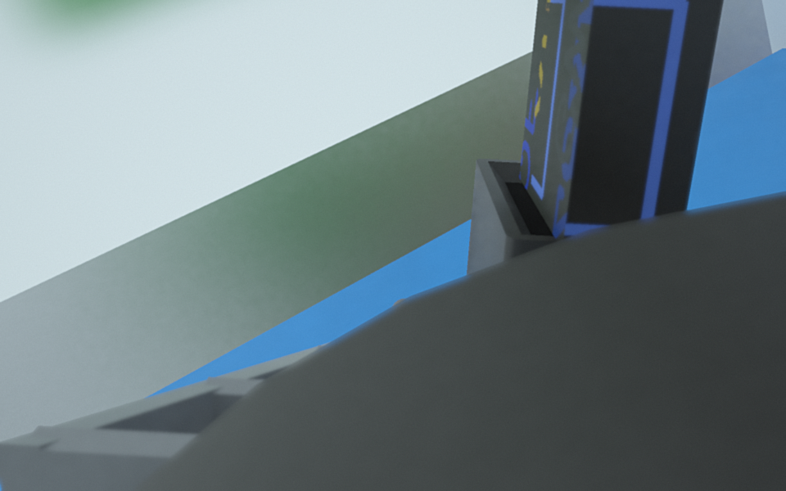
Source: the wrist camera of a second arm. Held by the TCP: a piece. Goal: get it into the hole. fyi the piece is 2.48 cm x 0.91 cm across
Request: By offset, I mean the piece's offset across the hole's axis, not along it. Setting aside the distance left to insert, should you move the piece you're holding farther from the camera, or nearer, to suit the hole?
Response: Farther

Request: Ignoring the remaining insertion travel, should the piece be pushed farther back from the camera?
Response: Yes.

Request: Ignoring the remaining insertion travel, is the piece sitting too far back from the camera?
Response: No.

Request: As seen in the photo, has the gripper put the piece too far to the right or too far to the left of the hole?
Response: It has put it too far to the right.

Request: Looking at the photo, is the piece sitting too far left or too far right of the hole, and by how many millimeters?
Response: Too far right, 1.8 mm
